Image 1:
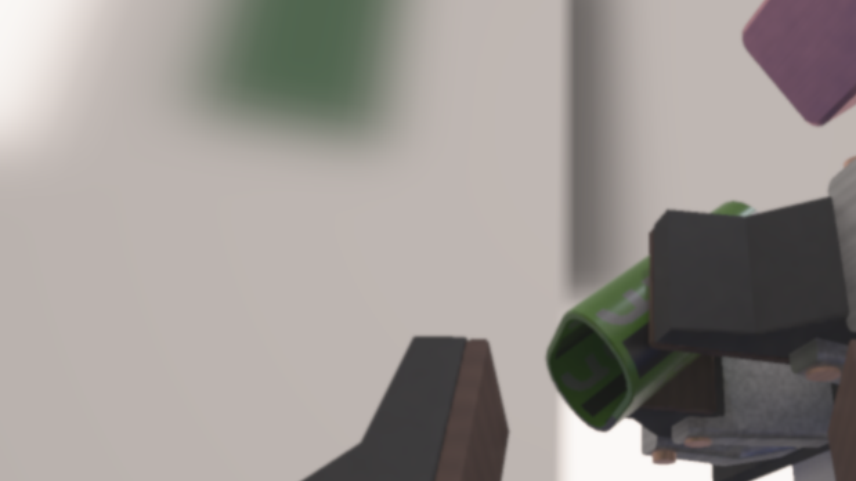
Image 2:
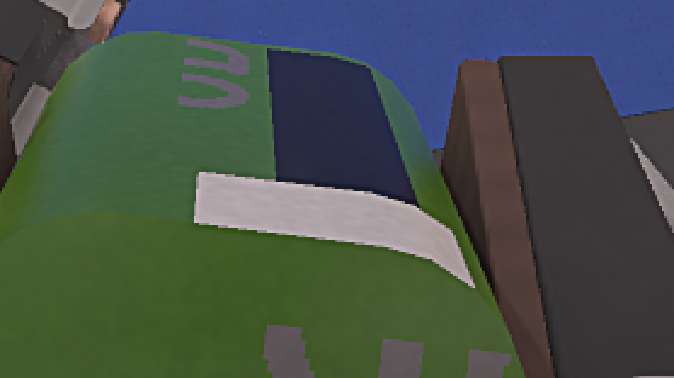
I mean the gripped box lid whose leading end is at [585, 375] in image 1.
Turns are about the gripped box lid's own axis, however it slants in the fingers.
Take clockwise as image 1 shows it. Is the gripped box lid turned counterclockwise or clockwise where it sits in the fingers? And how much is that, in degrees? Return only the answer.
7° counterclockwise

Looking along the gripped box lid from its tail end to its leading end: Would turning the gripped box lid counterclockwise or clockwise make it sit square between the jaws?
Counterclockwise

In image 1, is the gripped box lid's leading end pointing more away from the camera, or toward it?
Toward

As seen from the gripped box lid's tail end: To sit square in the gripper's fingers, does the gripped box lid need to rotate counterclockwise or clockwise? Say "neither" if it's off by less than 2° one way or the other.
Counterclockwise
